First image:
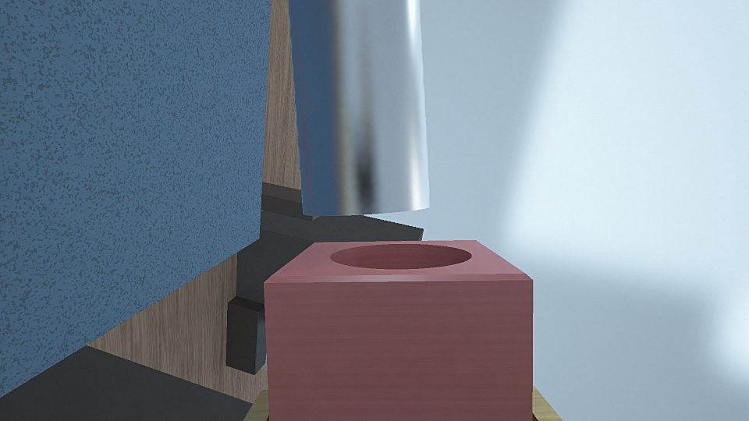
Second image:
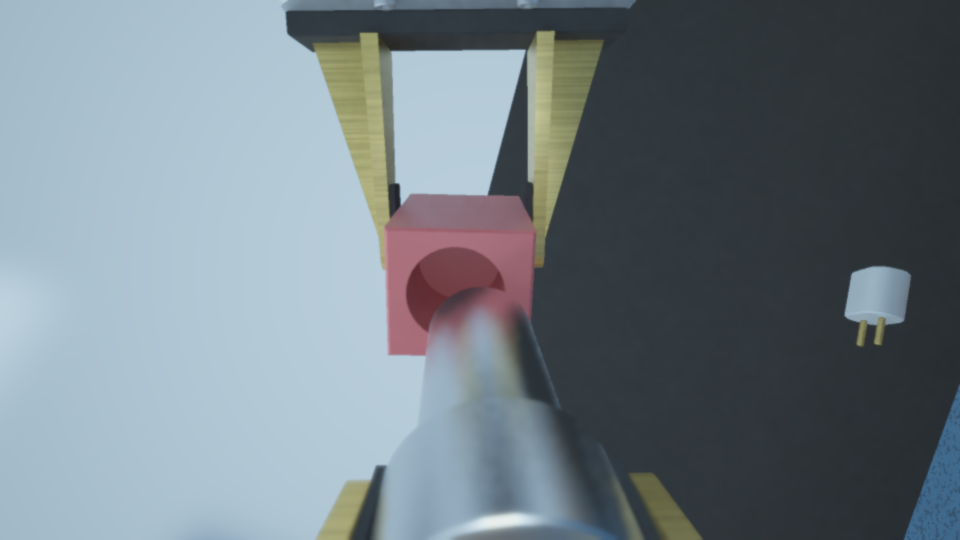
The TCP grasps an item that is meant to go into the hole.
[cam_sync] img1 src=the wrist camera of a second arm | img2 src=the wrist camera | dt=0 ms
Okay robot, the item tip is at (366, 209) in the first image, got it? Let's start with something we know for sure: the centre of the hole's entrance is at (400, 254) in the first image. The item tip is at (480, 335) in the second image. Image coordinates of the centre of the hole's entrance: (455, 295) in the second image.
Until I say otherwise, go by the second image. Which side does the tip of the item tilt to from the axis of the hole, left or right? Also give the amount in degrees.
2° left

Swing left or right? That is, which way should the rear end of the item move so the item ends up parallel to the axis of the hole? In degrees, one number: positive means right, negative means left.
-2

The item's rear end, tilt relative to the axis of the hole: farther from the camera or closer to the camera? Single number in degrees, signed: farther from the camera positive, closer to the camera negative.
0

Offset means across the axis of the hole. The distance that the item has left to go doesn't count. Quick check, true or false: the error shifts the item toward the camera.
False

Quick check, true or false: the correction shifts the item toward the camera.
True
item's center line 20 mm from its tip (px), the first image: (360, 103)
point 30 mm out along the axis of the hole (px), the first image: (397, 78)
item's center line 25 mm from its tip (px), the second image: (486, 391)
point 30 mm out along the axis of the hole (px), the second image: (449, 350)
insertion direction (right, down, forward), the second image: [-0.01, -0.29, 0.96]
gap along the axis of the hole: 7 mm
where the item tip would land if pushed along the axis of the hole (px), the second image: (479, 322)
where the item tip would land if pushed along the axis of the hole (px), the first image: (367, 248)

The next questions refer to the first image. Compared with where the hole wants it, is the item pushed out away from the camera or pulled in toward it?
Pushed out

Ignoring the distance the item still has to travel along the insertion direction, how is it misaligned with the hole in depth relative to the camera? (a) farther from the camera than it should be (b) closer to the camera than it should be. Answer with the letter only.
a
